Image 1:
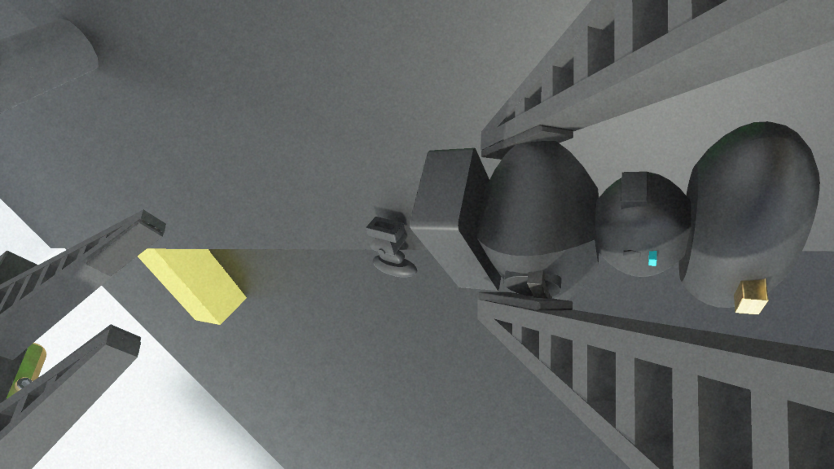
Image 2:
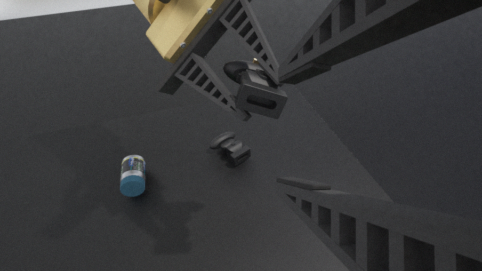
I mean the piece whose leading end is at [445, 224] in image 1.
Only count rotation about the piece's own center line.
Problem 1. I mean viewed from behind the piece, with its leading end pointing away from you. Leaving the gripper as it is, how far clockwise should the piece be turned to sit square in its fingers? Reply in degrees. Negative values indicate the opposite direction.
-24
